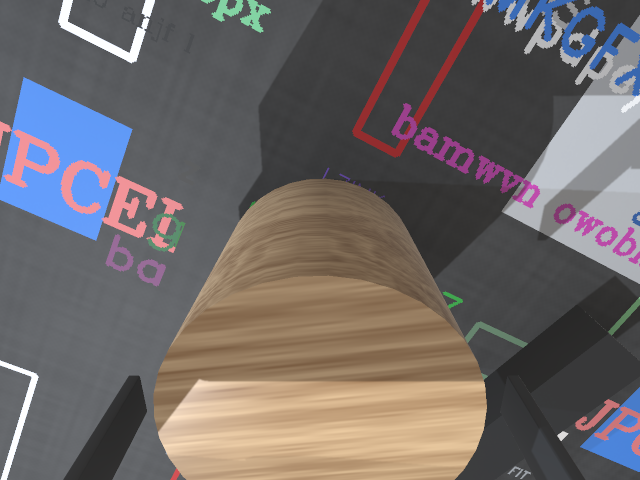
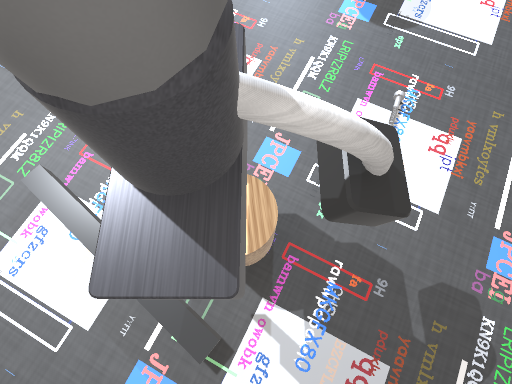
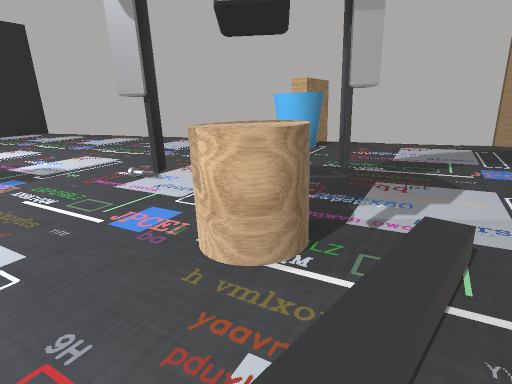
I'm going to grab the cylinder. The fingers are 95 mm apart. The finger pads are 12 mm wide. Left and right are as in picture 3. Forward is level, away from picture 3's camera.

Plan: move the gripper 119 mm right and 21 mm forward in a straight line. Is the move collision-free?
No.
